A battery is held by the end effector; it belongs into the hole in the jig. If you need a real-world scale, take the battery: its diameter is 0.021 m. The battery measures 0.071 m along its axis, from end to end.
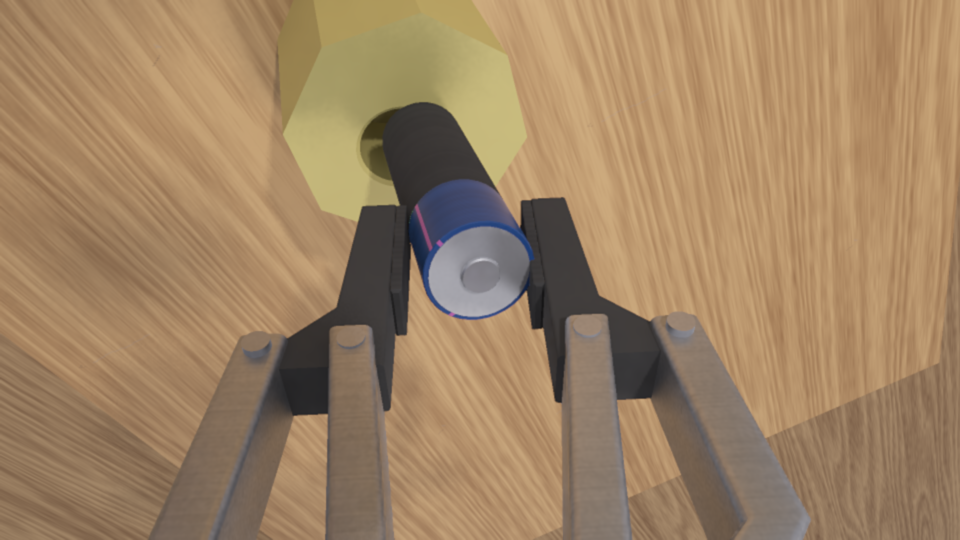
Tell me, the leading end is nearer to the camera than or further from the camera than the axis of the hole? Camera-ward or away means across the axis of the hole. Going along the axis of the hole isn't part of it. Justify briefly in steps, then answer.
Leading end at (421, 140), hole at (401, 148)
Gap along the axis ≈ 7.9 mm
Pushed straight in, it lands at (416, 126)
Its miss has a component of 16.0 px nearer to the camera
Scale that way ≈ 3.23 px/mm
Offset = 16.0 / 3.23 = 5.0 mm
Final answer: nearer

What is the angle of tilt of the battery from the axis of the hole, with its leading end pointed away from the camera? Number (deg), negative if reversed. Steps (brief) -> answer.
If it were straight, the battery would be seen about 30° from end-on
It's seen about 22° from end-on
Its back end leans 30 - 22 = 8° nearer to the camera, so its leading end points further from the camera
Final answer: +8
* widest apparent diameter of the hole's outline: 82 px
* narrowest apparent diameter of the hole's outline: 72 px
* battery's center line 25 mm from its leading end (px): (438, 177)
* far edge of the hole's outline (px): (412, 180)
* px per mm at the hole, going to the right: 3.6
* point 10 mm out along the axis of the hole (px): (407, 166)
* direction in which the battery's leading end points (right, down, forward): [-0.22, -0.50, 0.84]
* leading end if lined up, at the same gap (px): (406, 162)
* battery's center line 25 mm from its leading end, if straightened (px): (440, 191)
